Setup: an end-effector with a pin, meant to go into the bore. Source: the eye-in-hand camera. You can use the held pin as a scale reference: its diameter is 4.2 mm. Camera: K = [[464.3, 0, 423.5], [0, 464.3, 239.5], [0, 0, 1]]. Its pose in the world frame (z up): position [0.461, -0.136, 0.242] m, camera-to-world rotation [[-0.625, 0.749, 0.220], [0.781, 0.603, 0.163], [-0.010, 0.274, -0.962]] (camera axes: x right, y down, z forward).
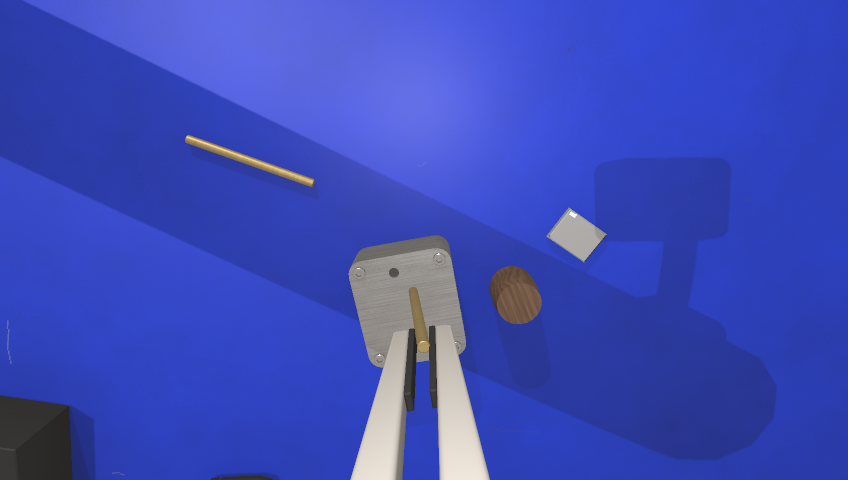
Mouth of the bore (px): [393, 272]
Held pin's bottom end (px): [413, 291]
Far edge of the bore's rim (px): [393, 277]
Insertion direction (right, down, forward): [0.01, -0.27, 0.96]
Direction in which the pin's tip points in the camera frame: [-0.08, -0.17, 0.98]
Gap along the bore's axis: 1.09 cm
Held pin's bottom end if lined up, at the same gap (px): [392, 281]
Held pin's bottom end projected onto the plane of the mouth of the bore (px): [413, 282]
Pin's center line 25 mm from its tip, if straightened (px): [411, 314]
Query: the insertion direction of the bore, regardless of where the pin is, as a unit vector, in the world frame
[0.00, 0.00, -1.00]
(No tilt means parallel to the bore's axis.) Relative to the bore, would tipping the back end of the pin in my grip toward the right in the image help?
No
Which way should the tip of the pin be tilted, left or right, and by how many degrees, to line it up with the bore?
Right, 4.1 degrees
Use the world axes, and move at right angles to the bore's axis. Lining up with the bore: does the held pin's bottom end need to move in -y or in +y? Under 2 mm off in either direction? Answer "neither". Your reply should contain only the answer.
-y
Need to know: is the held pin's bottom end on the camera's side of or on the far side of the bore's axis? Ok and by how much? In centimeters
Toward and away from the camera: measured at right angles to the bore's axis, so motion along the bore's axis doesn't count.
0.35 cm to the far side
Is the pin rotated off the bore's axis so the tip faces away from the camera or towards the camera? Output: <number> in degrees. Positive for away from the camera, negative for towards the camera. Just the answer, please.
+6.6
